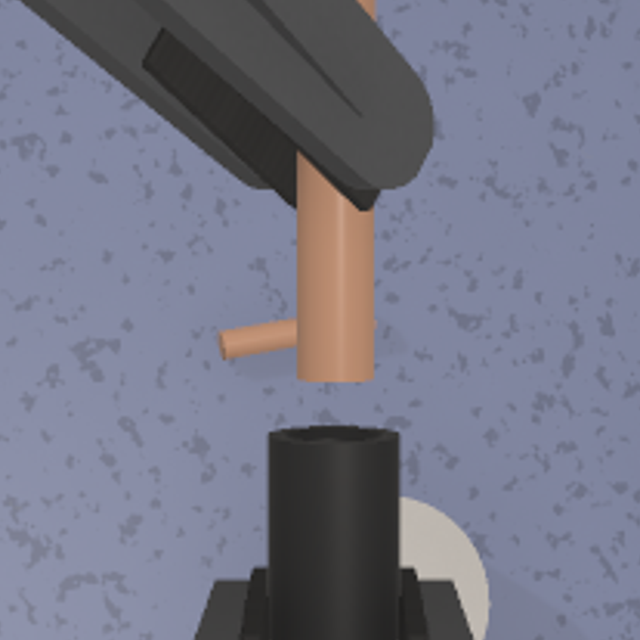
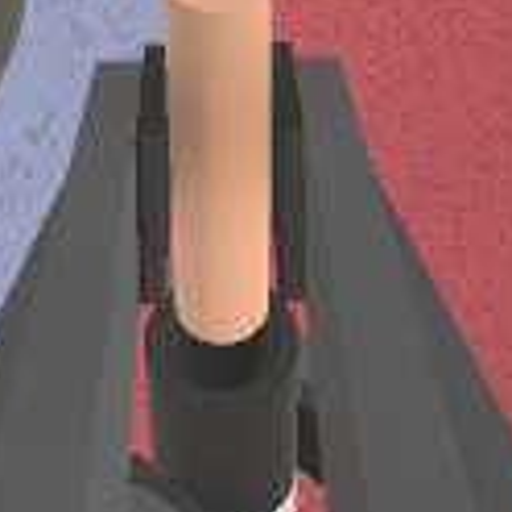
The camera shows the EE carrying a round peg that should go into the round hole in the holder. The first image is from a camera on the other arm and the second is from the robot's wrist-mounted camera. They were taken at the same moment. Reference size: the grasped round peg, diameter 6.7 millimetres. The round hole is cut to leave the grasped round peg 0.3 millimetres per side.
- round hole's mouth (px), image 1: [333, 434]
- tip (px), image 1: [335, 378]
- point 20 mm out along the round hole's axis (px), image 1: [333, 202]
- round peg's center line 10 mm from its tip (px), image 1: [335, 262]
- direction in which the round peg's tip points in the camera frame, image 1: [0.00, 0.99, 0.12]
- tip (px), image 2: [222, 302]
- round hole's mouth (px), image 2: [221, 340]
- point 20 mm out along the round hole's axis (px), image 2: [218, 180]
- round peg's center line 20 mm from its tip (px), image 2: [219, 135]
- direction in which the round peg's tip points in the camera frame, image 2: [0.01, 0.71, 0.70]
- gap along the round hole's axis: 5 mm
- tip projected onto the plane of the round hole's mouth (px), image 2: [223, 339]
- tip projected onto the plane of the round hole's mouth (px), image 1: [335, 434]
